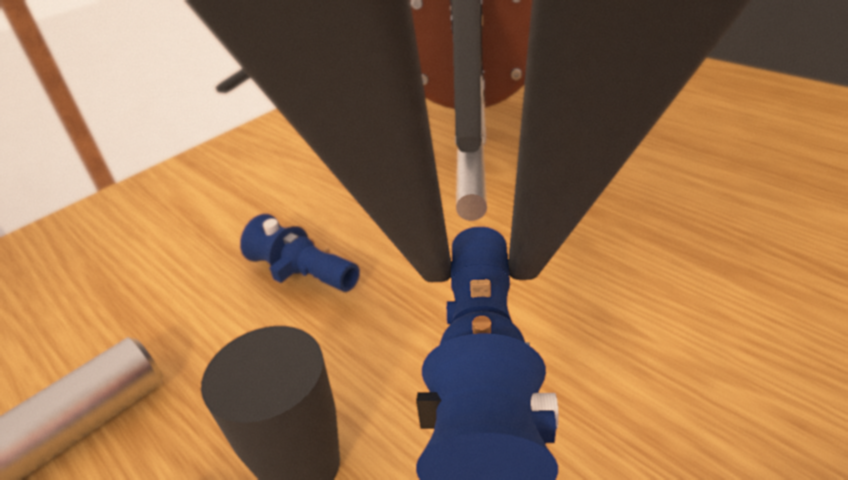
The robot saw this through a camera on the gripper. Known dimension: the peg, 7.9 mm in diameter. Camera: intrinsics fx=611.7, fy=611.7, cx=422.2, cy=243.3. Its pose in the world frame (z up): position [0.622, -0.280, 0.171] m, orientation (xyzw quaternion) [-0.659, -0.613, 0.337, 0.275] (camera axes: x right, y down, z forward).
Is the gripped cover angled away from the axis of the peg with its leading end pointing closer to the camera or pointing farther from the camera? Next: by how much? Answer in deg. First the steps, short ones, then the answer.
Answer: Leading end at (479, 246)
50 mm back along its center line: (486, 456)
If it were straight, that would be at (485, 432)
The difference has a component of 25.5 px farther from the camera
At about 4.1 px/mm, that's 25.5 / 4.1 = 6.2 mm
Its back end leans asin(6.2 / 50) = 7° that way, so its leading end points closer to the camera
Answer: closer, 7°
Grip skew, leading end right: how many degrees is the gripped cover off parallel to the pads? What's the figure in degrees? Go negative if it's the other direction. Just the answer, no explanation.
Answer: 0
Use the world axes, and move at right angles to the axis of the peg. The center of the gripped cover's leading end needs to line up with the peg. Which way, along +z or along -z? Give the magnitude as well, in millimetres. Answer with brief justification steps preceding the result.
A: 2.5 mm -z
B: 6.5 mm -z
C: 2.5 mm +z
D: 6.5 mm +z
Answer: Move right ≈ -1.6 mm, along [0.07, 1.00, -0.03]
Move farther from the camera ≈ 2.5 mm, along [0.08, -0.04, -1.00]
z: -1.6 × -0.03 + 2.5 × -1.0 = -2.5 mm
Answer: A
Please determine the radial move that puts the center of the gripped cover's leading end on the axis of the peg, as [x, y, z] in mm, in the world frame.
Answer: [0.1, -1.6, -2.5]
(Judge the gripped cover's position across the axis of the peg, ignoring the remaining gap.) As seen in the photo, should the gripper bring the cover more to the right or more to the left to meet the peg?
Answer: It should bring it more to the left.
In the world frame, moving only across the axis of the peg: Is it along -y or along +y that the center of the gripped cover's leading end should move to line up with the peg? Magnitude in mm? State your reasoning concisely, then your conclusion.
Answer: Move right ≈ -1.6 mm, along [0.07, 1.00, -0.03]
Move farther from the camera ≈ 2.5 mm, along [0.08, -0.04, -1.00]
y: -1.6 × 1.0 + 2.5 × -0.04 = -1.7 mm
Answer: -y, 1.7 mm
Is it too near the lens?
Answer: Yes
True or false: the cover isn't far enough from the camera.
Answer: True
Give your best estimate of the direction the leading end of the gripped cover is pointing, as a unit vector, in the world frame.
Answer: [-1.00, 0.07, 0.05]
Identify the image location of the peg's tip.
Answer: (471, 207)
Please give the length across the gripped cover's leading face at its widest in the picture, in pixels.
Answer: 55 px
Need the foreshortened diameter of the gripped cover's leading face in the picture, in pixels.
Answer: 41 px
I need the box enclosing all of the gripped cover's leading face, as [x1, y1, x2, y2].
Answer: [451, 225, 506, 266]
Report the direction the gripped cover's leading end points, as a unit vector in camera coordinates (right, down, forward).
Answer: [0.05, -0.66, 0.75]
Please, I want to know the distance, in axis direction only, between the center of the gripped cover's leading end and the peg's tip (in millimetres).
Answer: 20.9 mm
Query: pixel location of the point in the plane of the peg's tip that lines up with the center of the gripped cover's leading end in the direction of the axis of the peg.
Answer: (477, 198)
